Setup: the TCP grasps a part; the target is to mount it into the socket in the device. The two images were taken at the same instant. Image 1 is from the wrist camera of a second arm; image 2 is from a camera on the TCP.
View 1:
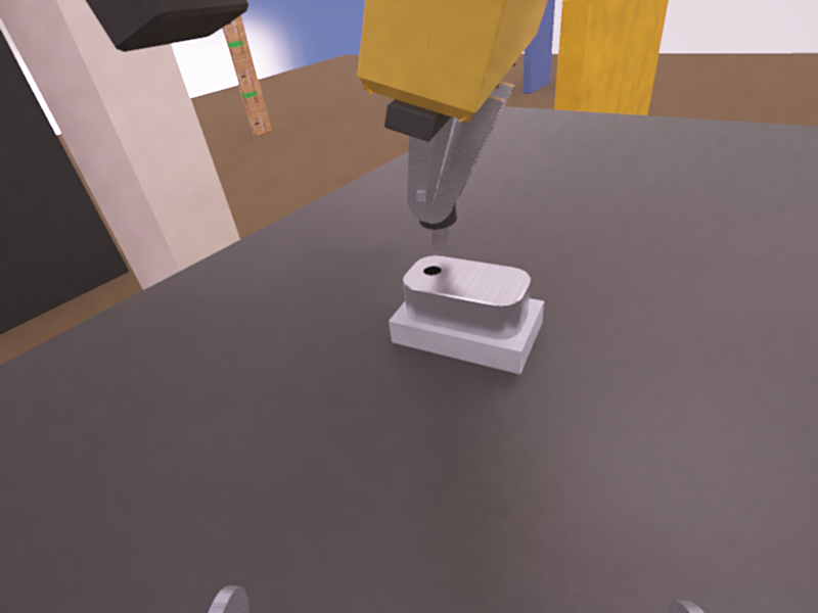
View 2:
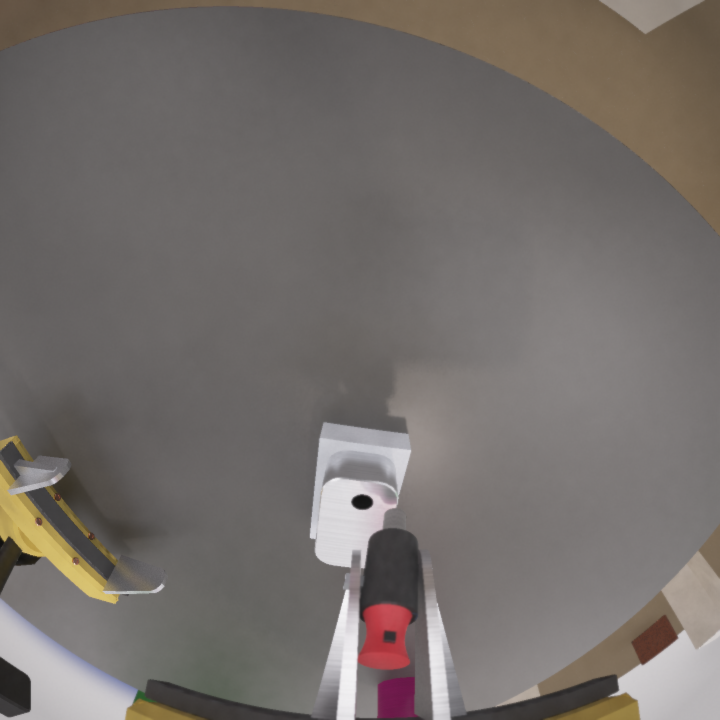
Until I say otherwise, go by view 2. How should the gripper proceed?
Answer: Tilt the part's back end 5° right, pivoting on its tip. Shift the part 11.1 mm left and 1.5 mm toward the camera. Then push it straight in.
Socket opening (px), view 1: (432, 270)
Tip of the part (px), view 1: (440, 246)
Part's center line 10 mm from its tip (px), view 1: (438, 226)
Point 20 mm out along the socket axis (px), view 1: (428, 227)
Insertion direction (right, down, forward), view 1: [0.10, 0.81, 0.58]
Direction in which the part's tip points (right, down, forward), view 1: [0.13, 0.75, 0.65]
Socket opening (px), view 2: (362, 502)
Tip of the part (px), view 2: (395, 515)
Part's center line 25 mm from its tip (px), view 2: (390, 574)
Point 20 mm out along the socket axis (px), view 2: (360, 545)
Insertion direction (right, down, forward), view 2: [0.03, -0.33, 0.94]
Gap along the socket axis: 5.4 mm
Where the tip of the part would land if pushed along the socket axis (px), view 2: (394, 504)
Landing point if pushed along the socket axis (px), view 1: (441, 257)
